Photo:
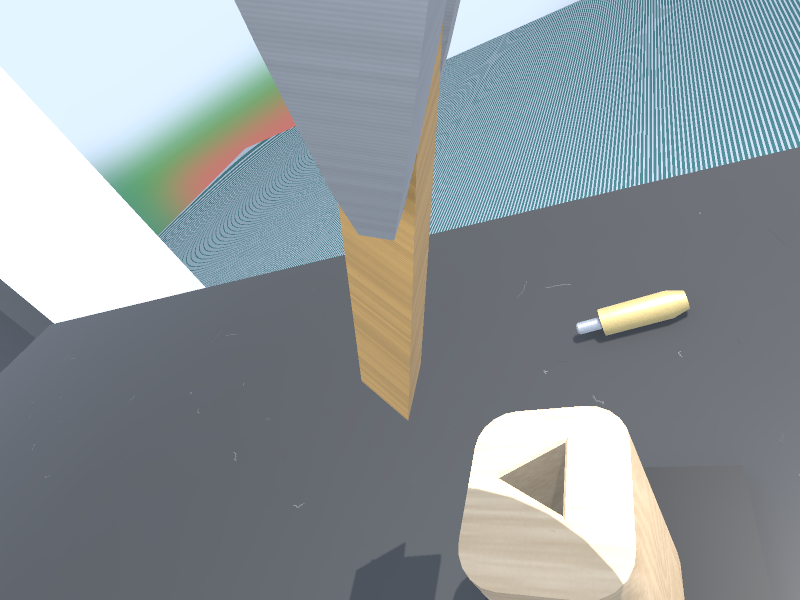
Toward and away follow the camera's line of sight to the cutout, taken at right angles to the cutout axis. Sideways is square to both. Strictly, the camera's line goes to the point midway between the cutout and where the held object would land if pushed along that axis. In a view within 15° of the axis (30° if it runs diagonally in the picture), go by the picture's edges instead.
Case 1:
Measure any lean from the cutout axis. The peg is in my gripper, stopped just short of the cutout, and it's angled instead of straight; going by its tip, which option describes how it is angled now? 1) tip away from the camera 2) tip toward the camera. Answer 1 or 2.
1
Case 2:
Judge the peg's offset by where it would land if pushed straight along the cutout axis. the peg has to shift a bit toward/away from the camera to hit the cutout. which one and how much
toward, 40.5 mm
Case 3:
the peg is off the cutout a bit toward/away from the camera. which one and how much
away, 40.5 mm
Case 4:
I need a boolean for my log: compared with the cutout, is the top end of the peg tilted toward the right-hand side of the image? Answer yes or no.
yes
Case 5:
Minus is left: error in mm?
-17.7 mm
